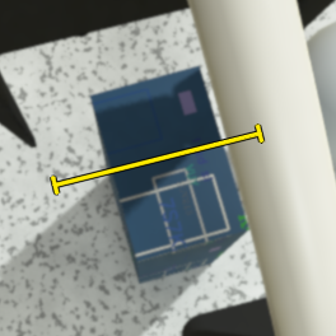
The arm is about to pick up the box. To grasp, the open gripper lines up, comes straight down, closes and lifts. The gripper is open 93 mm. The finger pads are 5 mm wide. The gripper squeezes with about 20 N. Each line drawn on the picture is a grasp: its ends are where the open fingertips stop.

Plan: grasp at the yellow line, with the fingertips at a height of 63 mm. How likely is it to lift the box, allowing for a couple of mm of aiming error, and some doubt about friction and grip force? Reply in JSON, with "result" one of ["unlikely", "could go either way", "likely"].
{"result": "likely"}
